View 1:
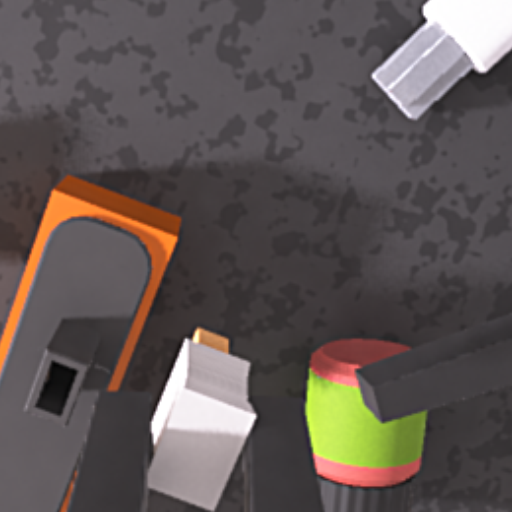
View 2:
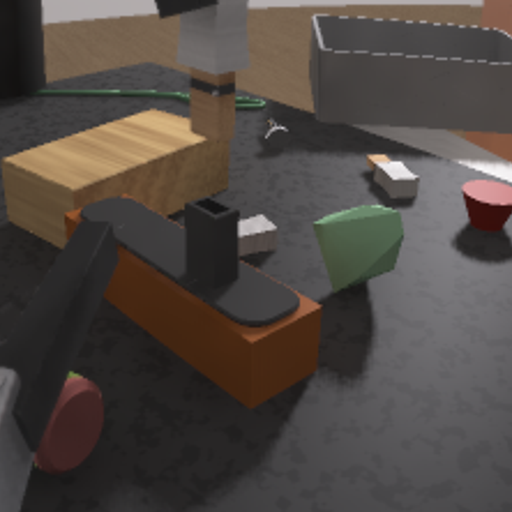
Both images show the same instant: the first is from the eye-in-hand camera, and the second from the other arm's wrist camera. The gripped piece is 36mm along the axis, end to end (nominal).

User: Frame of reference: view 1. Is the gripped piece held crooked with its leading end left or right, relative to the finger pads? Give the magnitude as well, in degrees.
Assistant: 0°

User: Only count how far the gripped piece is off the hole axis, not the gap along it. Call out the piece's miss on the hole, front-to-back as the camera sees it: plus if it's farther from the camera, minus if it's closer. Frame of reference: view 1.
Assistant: -22.3 mm

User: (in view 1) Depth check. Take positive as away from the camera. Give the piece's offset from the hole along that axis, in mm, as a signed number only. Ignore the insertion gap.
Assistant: -22.3

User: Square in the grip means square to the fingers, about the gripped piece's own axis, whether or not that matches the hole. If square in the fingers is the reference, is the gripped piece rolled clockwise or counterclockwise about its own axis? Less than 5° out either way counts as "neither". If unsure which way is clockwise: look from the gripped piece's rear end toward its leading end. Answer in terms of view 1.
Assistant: Clockwise
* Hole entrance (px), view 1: [56, 388]
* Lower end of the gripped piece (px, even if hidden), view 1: [201, 360]
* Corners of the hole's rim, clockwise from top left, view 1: [51, 360], [78, 370], [61, 417], [34, 407]
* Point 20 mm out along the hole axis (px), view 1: [39, 426]
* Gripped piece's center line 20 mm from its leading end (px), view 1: [199, 404]
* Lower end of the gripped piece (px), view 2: [212, 135]
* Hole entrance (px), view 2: [211, 206]
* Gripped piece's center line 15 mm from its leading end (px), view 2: [212, 67]
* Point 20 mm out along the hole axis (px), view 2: [212, 137]
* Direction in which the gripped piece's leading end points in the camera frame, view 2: [-0.05, 0.89, 0.46]
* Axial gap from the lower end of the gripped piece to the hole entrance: 31.4 mm
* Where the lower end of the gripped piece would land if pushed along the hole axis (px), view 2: [211, 262]
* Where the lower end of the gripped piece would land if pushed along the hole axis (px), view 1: [204, 308]
